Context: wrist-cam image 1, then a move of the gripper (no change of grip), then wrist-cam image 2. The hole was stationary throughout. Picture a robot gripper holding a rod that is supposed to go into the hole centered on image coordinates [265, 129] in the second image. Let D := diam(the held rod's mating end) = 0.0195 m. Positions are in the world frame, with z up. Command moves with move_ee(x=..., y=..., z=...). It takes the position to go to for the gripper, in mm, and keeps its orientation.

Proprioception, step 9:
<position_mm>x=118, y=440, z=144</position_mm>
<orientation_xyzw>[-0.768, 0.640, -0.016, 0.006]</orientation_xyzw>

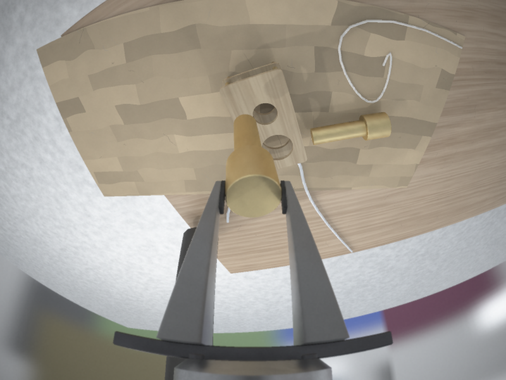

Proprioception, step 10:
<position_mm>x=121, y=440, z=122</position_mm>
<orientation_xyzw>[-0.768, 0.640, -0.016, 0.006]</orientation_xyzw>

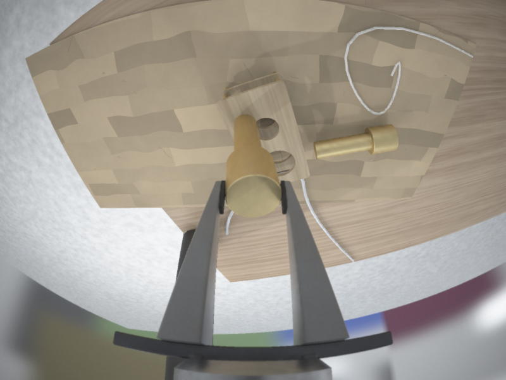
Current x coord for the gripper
121

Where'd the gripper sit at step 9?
x=118, y=440, z=144

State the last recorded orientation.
[-0.768, 0.640, -0.016, 0.006]
